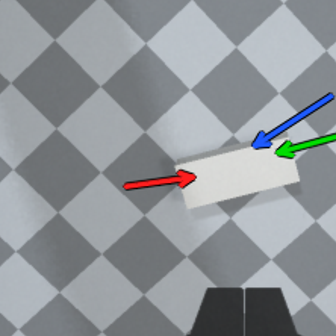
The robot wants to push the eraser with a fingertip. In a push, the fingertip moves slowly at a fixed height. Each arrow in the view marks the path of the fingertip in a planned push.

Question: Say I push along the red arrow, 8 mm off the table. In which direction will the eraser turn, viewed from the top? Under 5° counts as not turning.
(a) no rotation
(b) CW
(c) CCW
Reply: a
